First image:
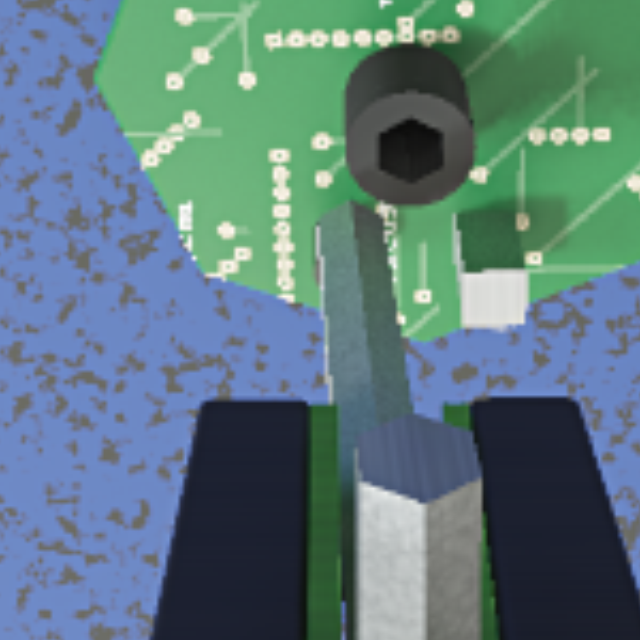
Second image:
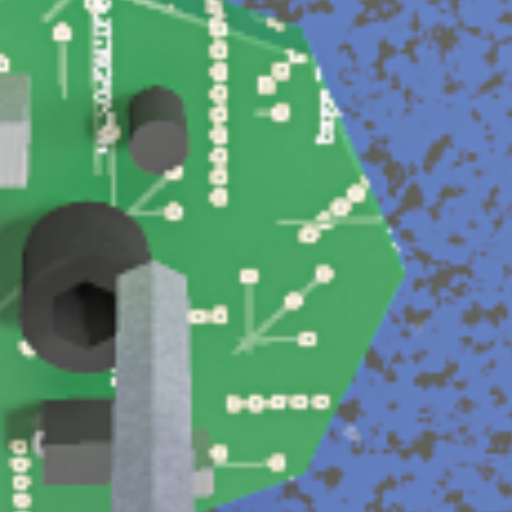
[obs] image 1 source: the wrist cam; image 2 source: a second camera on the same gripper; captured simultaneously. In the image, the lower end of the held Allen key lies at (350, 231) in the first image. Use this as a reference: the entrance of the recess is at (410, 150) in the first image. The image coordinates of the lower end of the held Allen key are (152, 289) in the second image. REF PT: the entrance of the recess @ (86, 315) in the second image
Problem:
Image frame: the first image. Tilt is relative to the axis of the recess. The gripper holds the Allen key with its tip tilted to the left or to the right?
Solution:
The tip is tilted to the left.
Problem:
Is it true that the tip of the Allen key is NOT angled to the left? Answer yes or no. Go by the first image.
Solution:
no
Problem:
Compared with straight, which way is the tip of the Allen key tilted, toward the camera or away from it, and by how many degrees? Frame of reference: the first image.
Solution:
Away from the camera, 6°
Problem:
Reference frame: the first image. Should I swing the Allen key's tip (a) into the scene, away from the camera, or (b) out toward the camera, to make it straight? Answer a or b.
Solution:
b
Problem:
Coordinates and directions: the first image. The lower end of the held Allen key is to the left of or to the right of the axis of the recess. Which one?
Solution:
left
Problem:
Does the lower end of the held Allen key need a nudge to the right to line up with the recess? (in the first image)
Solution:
yes
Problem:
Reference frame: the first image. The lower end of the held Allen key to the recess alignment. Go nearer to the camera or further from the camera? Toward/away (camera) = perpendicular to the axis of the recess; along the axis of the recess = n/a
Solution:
nearer
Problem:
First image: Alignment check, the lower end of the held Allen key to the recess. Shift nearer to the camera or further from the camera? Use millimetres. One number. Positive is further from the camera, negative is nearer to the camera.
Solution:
-4.9
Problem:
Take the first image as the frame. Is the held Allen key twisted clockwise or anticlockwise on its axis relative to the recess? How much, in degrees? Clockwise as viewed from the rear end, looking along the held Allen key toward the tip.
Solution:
clockwise, 2°
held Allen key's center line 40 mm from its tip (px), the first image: (389, 579)
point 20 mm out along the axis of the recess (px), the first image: (425, 301)
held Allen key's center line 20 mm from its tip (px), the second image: (152, 485)
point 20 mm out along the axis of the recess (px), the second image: (87, 480)
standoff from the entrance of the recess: 4.1 mm
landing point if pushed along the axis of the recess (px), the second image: (150, 260)
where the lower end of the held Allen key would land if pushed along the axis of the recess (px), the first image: (349, 202)
